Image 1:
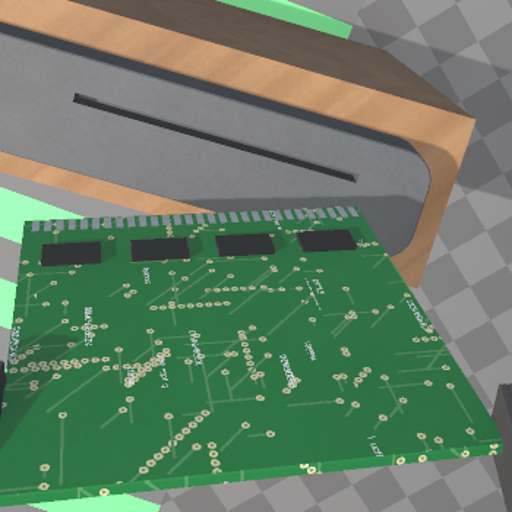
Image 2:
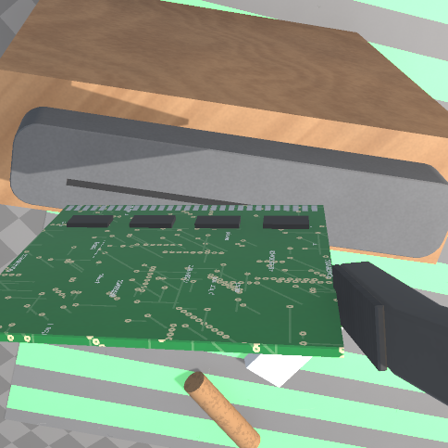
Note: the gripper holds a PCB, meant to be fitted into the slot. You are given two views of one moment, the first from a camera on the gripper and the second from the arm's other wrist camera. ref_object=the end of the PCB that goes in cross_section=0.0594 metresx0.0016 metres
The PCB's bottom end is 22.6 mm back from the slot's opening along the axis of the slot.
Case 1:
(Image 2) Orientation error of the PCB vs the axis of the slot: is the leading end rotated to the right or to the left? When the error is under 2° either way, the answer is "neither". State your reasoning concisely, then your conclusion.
Leading end at (190, 208)
50 mm back along its center line: (146, 310)
If it were straight, that would be at (210, 358)
The difference has a component of 57.7 px to the left
At about 6.19 px/mm, that's 57.7 / 6.19 = 9.3 mm
Its back end leans asin(9.3 / 50) = 11° that way, so its leading end points to the right
So: right
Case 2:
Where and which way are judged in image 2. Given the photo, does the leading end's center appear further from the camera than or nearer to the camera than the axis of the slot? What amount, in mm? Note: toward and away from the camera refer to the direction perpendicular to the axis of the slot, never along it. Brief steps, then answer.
Image 2: leading end at (190, 208), slot at (177, 197)
Image 1: leading end at (196, 216), slot at (217, 138)
Let g be the gap along the axis, d the offset away from image 2's camera, and s the offset to the right in image 2
s ≈ 2.8 mm
In image 2 it looks 2.7 mm out along the axis: 0.48 g + 0.88 d - 0.01 s = 2.7
In image 1 it looks 14.4 mm out along the axis: 0.23 g - 0.96 d + 0.17 s = 14.4
Solving: g = 22.4 mm, d = -9.1 mm
So: nearer, 9.1 mm
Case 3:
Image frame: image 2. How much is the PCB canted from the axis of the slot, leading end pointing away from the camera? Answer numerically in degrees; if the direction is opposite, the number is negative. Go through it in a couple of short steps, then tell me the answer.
Leading end at (190, 208)
50 mm back along its center line: (146, 310)
If it were straight, that would be at (210, 358)
The difference has a component of 46.7 px nearer to the camera
At about 4.92 px/mm, that's 46.7 / 4.92 = 9.5 mm
Its back end leans asin(9.5 / 50) = 11° that way, so its leading end points further from the camera
So: 11
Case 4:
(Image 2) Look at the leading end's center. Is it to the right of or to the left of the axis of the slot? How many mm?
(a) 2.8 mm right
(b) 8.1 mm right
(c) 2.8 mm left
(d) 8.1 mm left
a
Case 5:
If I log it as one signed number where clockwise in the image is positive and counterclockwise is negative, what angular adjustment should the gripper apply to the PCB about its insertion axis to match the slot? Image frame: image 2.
14°
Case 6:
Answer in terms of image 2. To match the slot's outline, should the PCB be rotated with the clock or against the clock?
with
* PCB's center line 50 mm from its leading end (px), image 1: (248, 412)
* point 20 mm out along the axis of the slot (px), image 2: (181, 237)
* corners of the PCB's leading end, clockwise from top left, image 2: (71, 204), (318, 204), (319, 211), (71, 211)
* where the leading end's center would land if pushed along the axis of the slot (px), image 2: (184, 165)
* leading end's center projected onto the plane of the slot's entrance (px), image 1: (203, 182)
